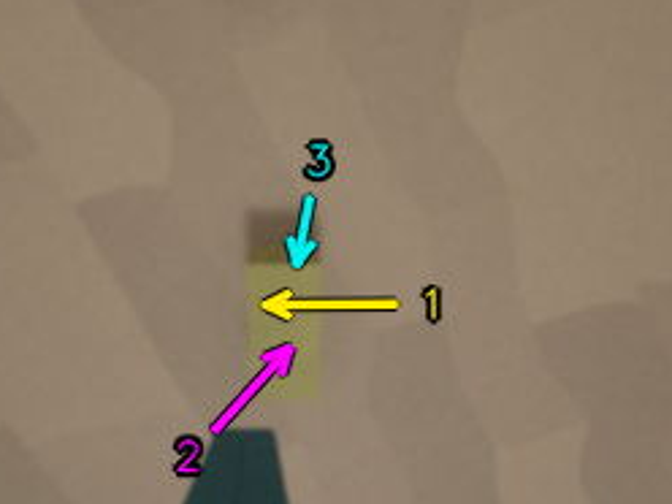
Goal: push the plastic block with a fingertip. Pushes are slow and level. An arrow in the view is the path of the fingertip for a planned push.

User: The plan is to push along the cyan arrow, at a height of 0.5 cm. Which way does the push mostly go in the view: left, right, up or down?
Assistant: down

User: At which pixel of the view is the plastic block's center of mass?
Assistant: (285, 324)

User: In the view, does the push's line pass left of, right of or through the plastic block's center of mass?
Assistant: Through it

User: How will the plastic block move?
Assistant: It slides along with almost no turn.
